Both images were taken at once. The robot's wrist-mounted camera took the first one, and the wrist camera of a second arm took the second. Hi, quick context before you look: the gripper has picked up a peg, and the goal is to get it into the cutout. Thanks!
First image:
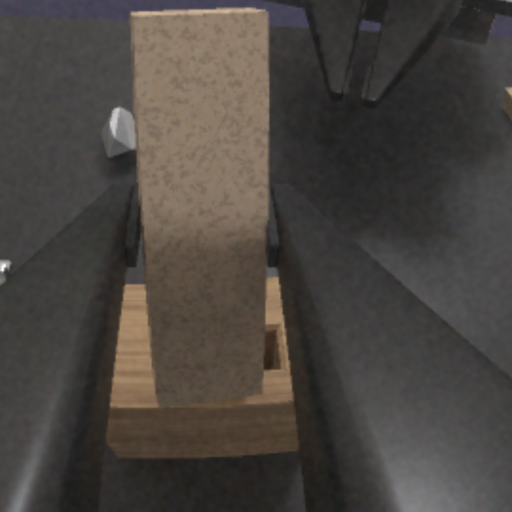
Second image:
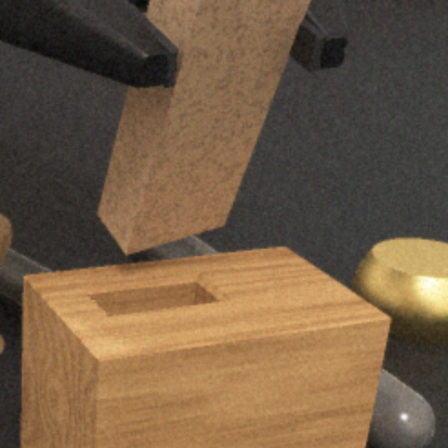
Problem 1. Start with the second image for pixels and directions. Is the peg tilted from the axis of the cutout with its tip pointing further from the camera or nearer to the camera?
Further
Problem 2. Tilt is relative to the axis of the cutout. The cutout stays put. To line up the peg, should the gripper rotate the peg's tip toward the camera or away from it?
Rotate the tip 24.5° toward the camera.
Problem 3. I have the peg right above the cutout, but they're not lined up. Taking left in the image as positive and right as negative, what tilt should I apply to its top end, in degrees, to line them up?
9.6°
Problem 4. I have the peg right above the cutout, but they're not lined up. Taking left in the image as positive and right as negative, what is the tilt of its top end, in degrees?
-9.6°
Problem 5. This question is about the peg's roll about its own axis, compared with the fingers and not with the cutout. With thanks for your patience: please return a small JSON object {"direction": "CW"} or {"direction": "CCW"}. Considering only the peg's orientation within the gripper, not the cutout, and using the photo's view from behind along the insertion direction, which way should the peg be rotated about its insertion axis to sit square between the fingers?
{"direction": "CW"}
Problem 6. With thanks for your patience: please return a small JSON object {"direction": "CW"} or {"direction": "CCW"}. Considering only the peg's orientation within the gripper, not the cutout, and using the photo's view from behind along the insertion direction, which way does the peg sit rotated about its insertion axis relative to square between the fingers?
{"direction": "CCW"}
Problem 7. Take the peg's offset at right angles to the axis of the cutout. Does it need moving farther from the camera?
No.
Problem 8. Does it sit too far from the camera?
Yes.
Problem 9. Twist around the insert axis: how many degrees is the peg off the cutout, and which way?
9.9°, counterclockwise
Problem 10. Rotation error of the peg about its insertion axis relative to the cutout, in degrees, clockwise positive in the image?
-9.9
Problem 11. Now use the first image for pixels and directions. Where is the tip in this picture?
(206, 386)
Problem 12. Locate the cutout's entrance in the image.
(233, 350)
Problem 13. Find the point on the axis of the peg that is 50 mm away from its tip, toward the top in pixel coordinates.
(199, 128)
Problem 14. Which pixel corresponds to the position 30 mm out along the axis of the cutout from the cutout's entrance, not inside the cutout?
(230, 275)
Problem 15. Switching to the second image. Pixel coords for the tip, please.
(161, 219)
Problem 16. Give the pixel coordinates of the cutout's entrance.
(155, 293)
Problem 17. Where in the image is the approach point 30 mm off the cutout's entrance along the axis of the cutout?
(172, 91)
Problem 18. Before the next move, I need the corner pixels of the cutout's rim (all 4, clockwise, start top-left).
(87, 288), (196, 275), (224, 298), (111, 312)
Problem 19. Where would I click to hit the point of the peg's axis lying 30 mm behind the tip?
(211, 61)
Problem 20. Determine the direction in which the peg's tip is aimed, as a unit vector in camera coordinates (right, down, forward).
[-0.18, 0.55, 0.81]
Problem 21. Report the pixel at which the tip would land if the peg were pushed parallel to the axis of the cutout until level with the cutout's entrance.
(157, 264)
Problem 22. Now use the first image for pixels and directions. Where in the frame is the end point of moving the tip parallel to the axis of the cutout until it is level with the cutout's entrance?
(208, 399)
